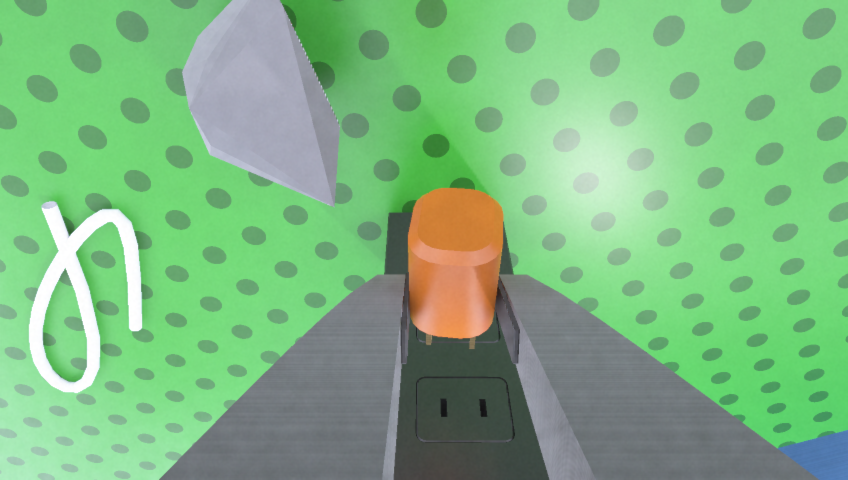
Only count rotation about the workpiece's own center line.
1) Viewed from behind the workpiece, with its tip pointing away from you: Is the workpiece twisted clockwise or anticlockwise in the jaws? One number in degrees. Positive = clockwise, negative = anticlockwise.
7

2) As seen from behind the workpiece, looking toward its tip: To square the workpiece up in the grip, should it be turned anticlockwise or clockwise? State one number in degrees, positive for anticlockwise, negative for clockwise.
7

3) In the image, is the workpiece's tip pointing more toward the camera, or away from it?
Away

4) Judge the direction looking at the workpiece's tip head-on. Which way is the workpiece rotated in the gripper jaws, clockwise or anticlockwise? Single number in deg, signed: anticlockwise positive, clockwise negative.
7
